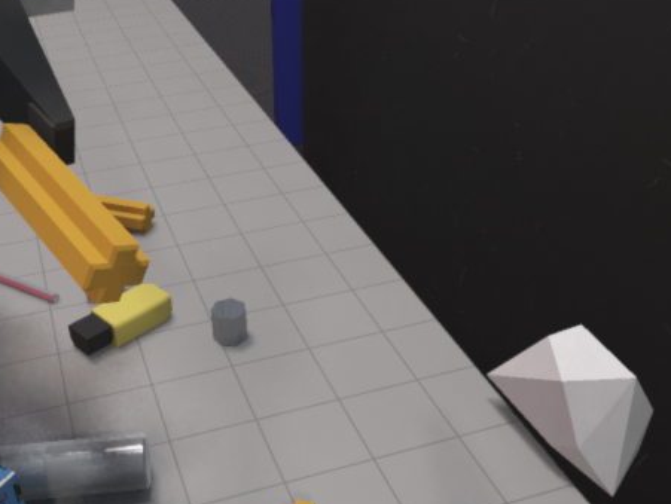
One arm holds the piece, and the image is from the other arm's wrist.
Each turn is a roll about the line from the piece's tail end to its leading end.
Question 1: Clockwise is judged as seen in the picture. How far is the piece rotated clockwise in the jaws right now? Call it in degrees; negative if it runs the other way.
17
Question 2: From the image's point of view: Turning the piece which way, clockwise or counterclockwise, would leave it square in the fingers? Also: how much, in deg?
17° counterclockwise
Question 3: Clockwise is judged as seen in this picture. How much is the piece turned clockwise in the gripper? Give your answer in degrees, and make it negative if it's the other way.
17
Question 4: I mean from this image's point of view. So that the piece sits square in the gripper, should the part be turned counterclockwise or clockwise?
Counterclockwise
